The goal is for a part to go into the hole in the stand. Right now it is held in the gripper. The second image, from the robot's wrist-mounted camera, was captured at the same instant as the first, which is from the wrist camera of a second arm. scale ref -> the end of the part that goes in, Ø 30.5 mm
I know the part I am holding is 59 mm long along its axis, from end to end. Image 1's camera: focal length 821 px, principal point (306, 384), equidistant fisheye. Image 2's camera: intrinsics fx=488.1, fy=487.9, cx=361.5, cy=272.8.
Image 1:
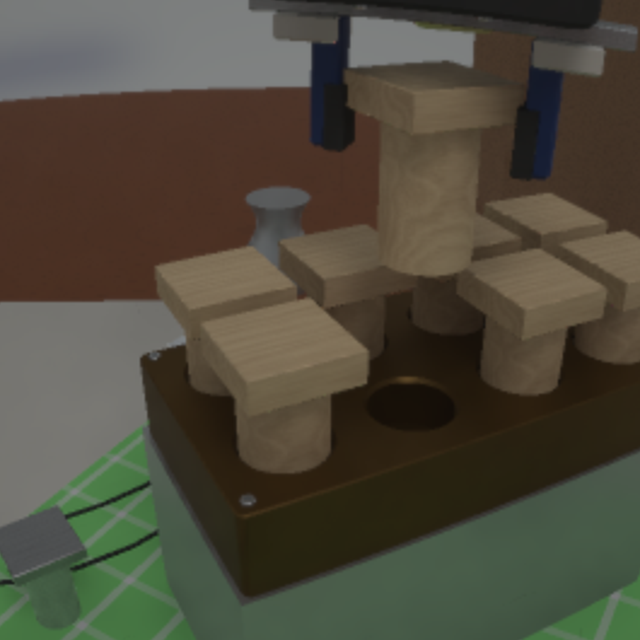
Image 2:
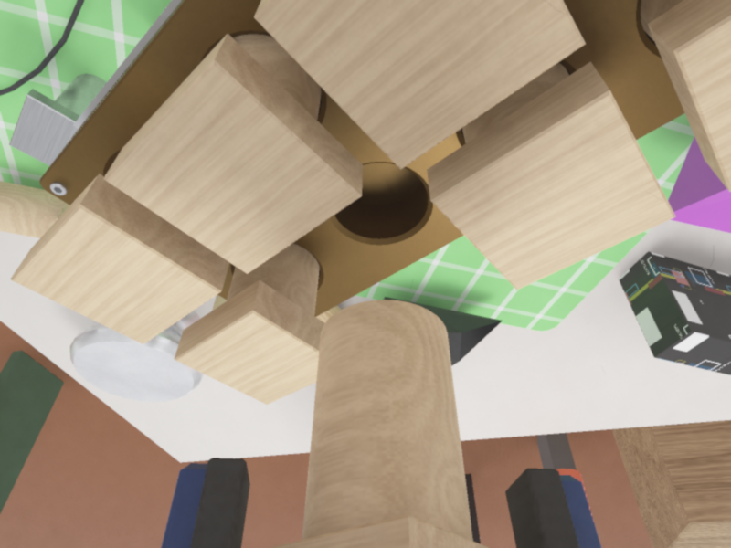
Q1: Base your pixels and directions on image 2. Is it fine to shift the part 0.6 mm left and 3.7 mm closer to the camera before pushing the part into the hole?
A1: No. That move goes the wrong way. Move the part 0.6 mm left and 3.7 mm farther from the camera. Then push it straight in.
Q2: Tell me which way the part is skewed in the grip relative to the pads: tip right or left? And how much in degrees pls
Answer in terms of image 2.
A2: 1 degree right
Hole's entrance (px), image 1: (411, 402)
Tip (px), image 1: (424, 256)
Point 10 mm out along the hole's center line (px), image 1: (413, 378)
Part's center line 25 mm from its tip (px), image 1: (428, 182)
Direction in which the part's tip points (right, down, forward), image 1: [0.01, 0.84, 0.54]
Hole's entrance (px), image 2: (379, 206)
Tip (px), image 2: (383, 340)
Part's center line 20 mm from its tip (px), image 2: (384, 417)
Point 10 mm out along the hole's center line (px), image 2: (379, 227)
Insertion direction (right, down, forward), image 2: [0.02, -0.74, 0.68]
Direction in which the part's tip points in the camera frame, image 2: [0.02, -0.74, 0.68]
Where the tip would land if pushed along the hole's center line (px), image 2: (381, 197)
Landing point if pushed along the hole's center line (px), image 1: (414, 397)
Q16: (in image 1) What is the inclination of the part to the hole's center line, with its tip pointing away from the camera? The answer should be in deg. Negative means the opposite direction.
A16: 0
